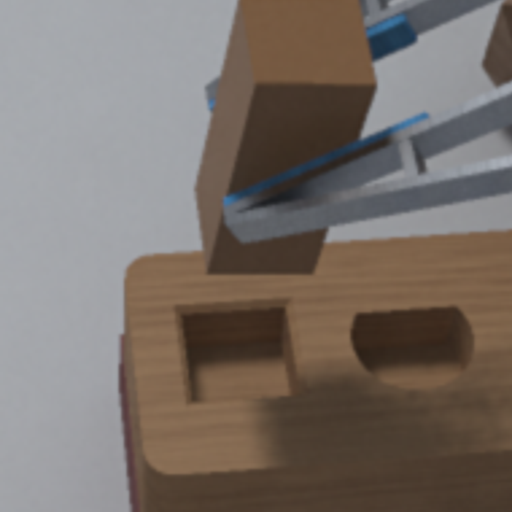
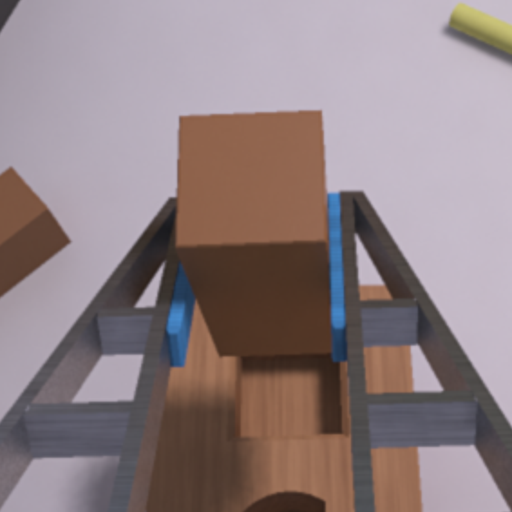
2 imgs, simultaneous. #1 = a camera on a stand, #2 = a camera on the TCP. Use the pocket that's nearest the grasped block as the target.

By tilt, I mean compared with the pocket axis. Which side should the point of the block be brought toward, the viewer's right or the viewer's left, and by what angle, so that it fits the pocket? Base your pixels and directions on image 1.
The viewer's right, 6.2°
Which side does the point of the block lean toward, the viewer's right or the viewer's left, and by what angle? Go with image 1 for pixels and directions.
The viewer's left, 6.2°
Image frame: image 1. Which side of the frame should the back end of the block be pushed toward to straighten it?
Left
